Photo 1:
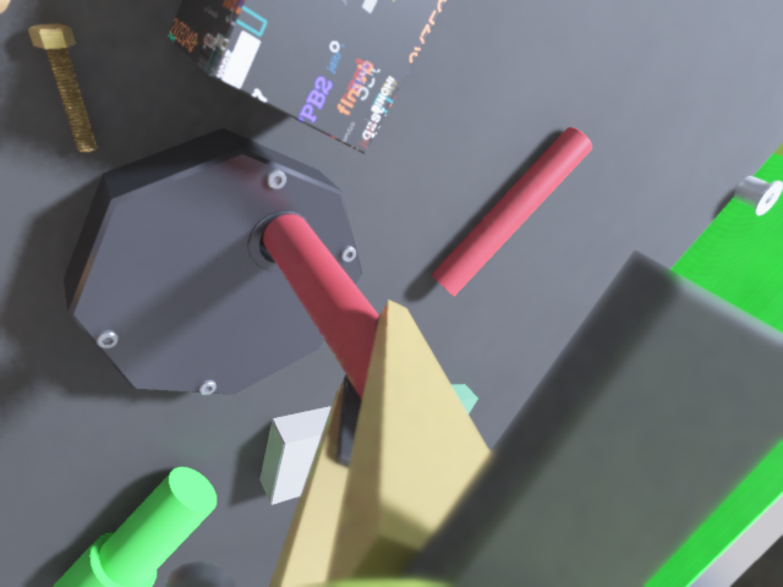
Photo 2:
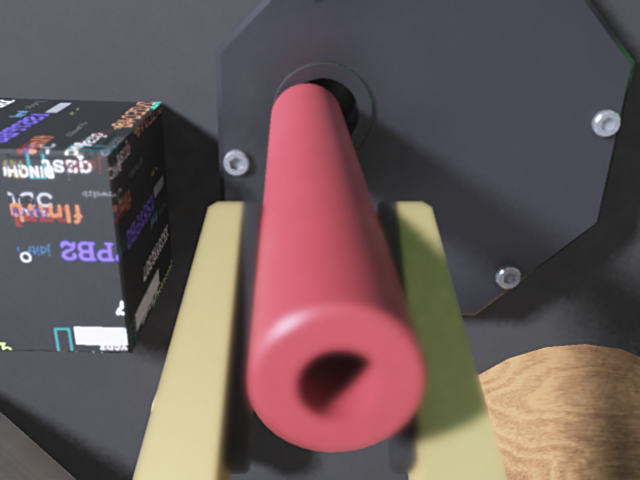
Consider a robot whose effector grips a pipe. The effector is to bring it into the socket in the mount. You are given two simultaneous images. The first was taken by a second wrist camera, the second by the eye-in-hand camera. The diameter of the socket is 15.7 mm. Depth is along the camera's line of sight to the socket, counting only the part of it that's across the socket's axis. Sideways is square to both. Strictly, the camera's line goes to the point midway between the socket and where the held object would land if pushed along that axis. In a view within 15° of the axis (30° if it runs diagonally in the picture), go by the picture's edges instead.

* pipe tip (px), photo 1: x=286, y=235
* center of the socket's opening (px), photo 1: x=282, y=242
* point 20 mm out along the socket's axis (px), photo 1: x=305, y=273
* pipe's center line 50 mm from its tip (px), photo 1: x=353, y=330
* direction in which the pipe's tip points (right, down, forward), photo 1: [-0.48, -0.57, 0.66]
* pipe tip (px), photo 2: x=306, y=119
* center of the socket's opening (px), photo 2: x=322, y=114
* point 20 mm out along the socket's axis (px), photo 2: x=323, y=139
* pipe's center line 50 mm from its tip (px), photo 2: x=316, y=201
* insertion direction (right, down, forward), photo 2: [0.00, -0.41, 0.91]
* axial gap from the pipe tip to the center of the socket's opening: 1.6 mm
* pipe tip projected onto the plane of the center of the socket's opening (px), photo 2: x=306, y=117
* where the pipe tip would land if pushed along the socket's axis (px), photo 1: x=284, y=233
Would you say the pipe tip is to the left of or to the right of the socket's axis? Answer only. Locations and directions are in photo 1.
right
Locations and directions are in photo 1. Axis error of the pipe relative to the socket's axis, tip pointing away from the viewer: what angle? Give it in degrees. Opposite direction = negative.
-1
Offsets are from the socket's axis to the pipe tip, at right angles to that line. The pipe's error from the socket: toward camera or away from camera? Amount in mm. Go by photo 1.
Toward camera, 2.4 mm.
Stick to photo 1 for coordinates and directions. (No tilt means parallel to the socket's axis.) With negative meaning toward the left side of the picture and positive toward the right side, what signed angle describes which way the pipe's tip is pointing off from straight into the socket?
+2°
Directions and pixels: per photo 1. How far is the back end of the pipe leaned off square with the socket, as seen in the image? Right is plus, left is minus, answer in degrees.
-2°
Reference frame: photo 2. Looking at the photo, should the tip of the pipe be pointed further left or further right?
It should be pointed further right.
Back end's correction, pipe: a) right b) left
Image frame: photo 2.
b
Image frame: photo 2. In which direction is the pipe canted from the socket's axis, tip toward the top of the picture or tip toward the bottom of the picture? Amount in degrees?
0°
